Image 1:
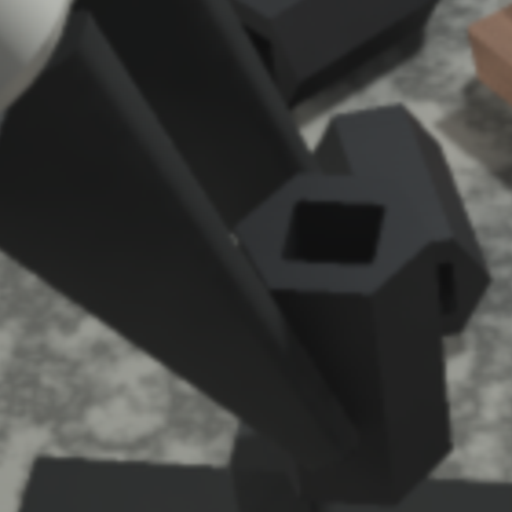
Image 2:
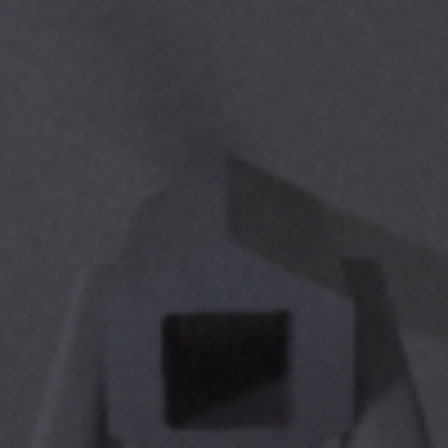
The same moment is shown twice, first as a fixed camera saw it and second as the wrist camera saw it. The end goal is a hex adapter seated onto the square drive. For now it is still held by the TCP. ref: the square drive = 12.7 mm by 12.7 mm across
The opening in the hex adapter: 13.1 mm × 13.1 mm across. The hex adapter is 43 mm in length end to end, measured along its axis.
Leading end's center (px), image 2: [229, 250]
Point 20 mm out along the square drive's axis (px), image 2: [228, 395]

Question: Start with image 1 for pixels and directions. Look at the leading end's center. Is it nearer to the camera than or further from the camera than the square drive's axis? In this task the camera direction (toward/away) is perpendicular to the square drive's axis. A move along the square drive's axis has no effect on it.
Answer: Nearer
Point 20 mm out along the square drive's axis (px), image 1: [260, 344]
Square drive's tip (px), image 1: [275, 441]

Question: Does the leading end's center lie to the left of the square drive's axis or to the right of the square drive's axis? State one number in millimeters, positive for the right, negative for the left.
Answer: 12.6
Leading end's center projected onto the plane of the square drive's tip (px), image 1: [360, 447]
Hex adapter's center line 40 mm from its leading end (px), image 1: [335, 246]
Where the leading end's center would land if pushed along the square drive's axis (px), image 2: [229, 249]
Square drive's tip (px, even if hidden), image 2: [229, 337]
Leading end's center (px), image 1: [360, 447]
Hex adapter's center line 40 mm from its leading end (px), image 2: [228, 362]
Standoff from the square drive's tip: 0.2 mm
